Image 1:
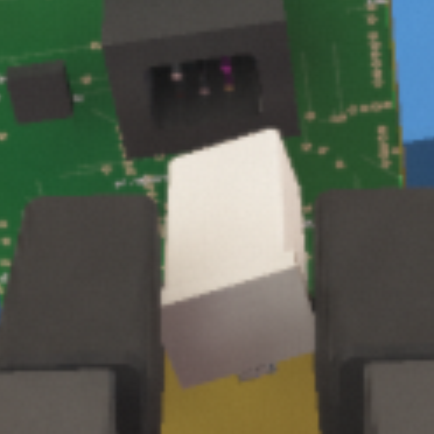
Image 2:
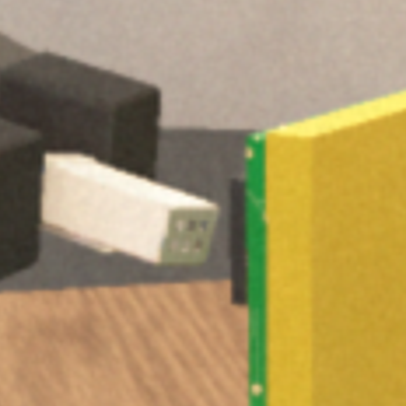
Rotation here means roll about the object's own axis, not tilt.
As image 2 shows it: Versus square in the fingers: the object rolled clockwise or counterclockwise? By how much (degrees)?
clockwise, 18°
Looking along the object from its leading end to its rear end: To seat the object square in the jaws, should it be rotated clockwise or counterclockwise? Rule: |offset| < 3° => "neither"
counterclockwise
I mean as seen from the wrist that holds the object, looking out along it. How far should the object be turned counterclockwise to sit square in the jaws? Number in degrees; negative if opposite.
-18
